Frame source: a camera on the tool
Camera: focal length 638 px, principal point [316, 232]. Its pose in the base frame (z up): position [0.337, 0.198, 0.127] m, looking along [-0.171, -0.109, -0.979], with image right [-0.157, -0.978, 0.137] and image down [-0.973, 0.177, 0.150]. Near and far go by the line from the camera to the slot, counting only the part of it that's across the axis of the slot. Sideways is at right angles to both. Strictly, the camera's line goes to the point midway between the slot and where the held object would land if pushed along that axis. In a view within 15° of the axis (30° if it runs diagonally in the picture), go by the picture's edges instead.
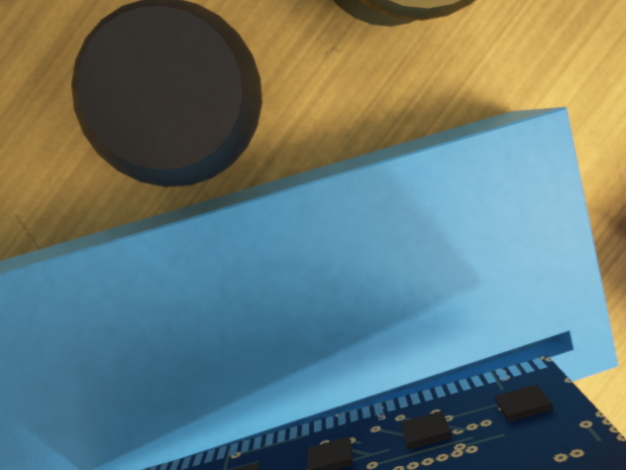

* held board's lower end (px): [313, 425]
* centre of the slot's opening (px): [364, 408]
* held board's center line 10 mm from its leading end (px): [313, 458]
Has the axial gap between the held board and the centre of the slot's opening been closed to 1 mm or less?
no
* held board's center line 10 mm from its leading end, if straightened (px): [322, 455]
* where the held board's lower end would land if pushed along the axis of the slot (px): [307, 404]
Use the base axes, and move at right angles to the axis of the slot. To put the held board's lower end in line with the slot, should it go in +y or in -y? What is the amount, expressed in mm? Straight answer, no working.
10 mm -y
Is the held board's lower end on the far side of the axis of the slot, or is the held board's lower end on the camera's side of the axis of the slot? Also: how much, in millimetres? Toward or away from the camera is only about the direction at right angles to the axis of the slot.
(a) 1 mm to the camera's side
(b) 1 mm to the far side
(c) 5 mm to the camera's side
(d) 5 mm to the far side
c
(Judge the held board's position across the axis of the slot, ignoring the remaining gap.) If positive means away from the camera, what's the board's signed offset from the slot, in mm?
-5 mm
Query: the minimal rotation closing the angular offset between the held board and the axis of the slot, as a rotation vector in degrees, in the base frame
[8, 1, 0]
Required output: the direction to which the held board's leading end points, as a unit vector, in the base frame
[0.01, -0.14, -0.99]
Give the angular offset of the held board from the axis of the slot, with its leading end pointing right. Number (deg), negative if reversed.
8
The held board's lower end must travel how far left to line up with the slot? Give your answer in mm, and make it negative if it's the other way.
-9
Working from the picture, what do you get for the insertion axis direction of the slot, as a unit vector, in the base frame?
[0.00, 0.00, -1.00]
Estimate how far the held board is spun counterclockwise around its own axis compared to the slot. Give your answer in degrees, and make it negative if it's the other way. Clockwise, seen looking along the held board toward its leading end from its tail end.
1
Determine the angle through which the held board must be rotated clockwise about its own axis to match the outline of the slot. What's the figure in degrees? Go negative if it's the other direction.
1
